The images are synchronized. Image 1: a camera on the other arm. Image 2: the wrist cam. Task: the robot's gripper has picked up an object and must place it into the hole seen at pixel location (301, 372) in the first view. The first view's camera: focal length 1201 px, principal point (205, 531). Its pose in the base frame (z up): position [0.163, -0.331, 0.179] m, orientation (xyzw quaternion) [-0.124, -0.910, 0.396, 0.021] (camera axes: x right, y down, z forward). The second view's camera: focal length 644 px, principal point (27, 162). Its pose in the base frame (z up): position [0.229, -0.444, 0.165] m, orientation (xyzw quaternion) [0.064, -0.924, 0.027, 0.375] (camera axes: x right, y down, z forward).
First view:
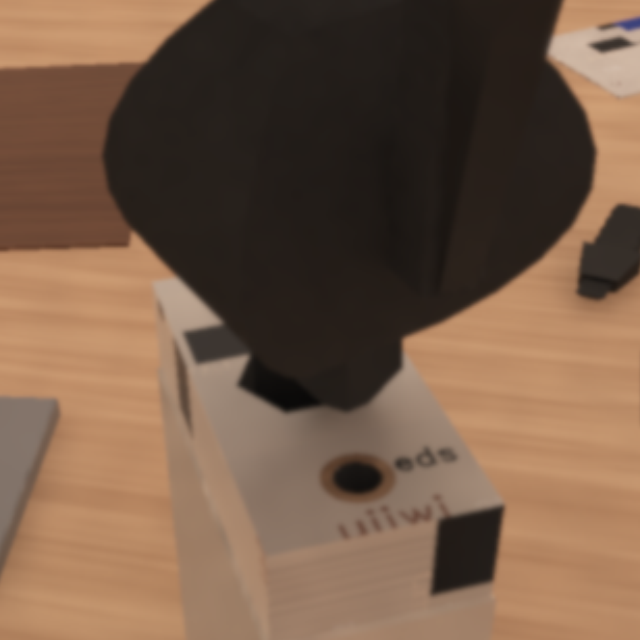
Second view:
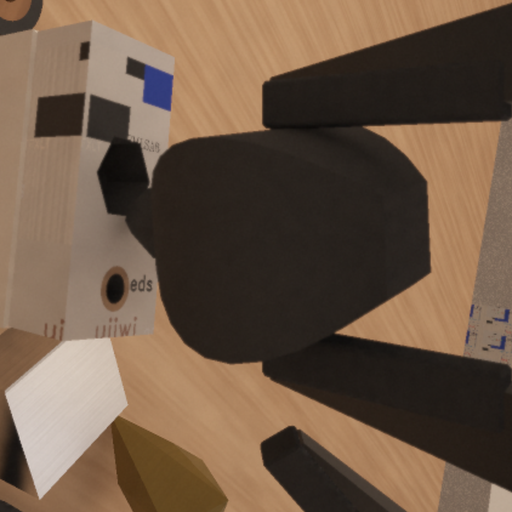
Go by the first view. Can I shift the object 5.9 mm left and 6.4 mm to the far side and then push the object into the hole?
Not yet. Swing the object's tail end 2.5 degrees right, pivoting on its leading end. Turn it 13.0 degrees clockwise, as seen from its tail end. Then make that move, and guide it straight in.
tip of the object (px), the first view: (346, 397)
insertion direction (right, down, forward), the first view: [0.06, 0.73, 0.69]
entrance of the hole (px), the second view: (124, 177)
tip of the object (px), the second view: (135, 218)
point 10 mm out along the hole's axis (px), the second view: (166, 178)
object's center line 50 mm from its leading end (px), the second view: (403, 236)
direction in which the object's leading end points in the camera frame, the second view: [-0.66, 0.01, 0.75]
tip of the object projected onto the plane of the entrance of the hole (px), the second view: (131, 217)
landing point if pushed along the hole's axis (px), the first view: (346, 402)
